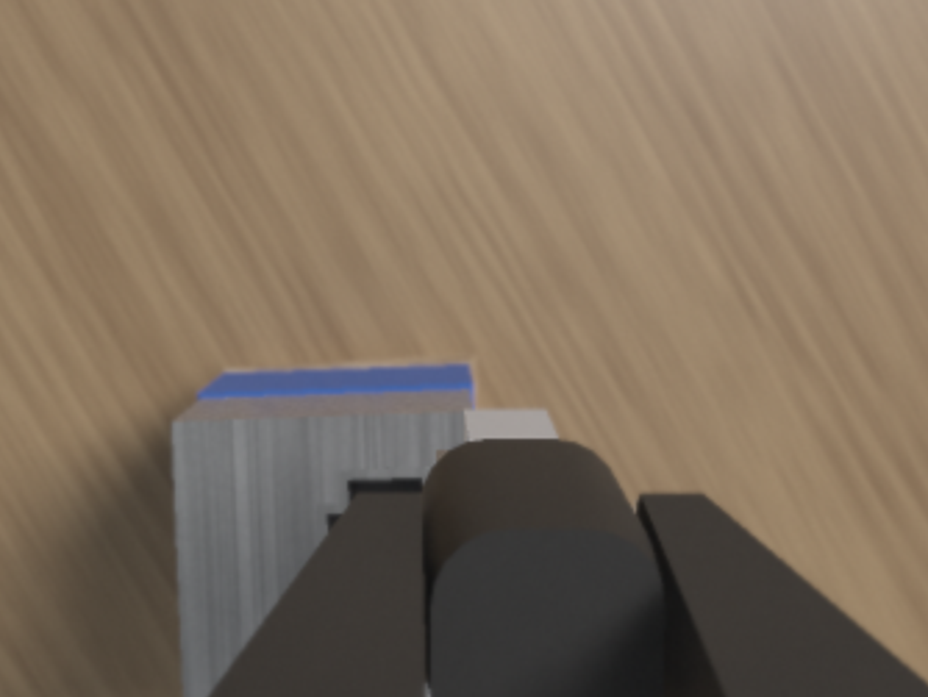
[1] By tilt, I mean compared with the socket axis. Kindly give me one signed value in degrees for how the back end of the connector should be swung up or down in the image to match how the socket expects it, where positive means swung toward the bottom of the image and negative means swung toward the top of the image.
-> -4.6°
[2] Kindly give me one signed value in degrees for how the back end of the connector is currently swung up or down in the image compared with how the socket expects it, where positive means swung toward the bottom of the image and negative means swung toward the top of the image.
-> +4.6°
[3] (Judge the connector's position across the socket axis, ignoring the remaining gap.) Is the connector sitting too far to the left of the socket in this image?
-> No
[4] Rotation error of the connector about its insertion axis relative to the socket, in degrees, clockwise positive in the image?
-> +2.3
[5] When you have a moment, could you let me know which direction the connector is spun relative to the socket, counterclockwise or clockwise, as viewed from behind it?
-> Clockwise
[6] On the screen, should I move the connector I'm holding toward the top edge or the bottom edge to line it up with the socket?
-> bottom
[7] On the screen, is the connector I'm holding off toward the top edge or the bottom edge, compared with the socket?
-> top
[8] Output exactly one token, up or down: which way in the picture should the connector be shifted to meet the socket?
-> down
